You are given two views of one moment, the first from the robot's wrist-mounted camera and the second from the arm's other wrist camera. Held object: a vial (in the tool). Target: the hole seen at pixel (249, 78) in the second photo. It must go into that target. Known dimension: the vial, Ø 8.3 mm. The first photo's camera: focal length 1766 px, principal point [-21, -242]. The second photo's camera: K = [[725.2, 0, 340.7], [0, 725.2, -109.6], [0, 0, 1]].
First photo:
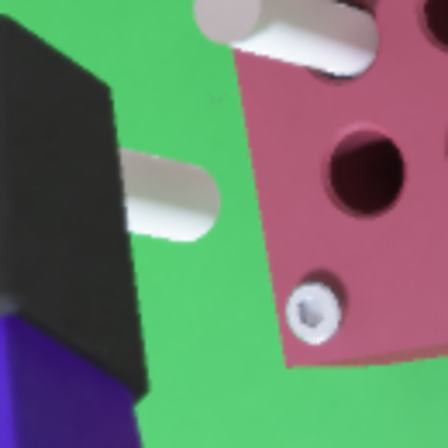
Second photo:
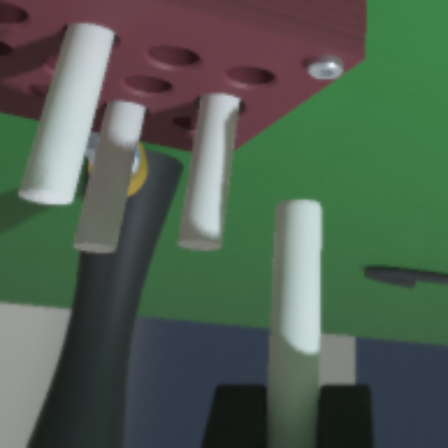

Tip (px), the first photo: [192, 203]
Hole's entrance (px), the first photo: [363, 170]
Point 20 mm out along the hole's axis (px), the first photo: [284, 156]
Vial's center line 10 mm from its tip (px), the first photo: [137, 191]
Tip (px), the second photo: [298, 203]
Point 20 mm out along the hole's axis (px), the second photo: [237, 183]
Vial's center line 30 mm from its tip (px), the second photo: [292, 406]
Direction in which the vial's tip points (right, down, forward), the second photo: [0.00, -0.85, 0.53]
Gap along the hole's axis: 22.2 mm
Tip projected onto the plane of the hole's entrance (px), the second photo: [306, 85]
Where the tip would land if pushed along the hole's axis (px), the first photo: [286, 214]
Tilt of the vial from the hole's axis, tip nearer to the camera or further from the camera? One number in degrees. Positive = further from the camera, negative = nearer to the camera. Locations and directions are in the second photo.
-6
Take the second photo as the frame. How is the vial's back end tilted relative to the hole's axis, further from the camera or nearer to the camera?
Further
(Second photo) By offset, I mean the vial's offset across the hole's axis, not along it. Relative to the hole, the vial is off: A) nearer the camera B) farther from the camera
B
